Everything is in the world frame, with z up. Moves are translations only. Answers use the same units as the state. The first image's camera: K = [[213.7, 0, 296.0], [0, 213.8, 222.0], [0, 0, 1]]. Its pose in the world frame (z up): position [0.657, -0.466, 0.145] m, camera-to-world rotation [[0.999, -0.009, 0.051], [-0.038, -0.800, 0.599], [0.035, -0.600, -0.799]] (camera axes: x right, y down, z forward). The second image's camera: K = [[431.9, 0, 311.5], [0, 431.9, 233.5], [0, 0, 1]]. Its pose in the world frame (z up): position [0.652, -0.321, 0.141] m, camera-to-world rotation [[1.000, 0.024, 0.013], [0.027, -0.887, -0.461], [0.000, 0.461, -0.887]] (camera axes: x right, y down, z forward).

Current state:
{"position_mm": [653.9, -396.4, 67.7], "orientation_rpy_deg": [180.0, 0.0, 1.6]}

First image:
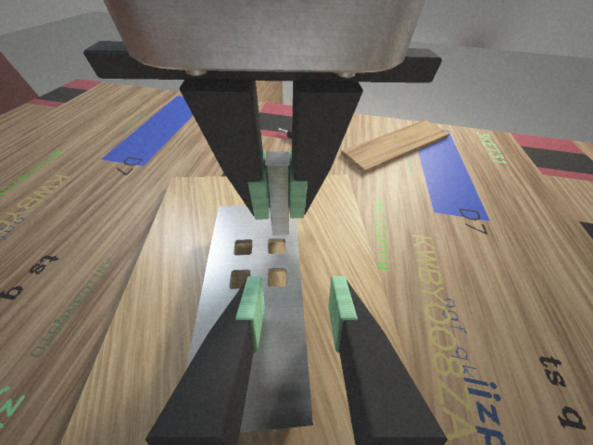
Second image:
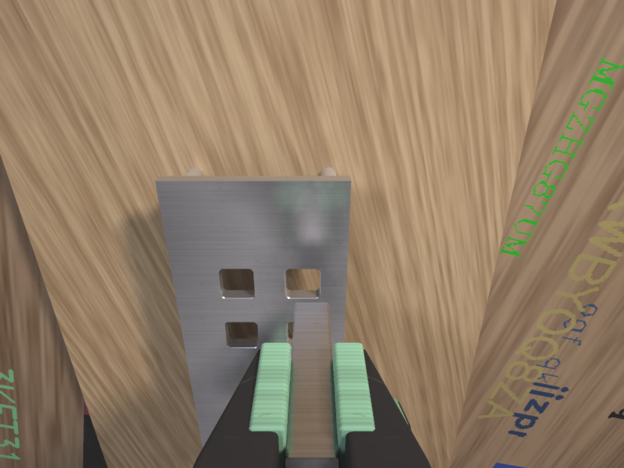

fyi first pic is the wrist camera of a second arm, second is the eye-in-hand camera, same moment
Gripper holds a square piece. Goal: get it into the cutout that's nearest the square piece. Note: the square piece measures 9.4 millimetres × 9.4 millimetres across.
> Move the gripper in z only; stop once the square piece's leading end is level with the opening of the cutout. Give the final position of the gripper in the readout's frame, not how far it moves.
[653.9, -396.4, 50.4]

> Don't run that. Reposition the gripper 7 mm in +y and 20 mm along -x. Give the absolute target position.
[633.9, -389.4, 67.7]
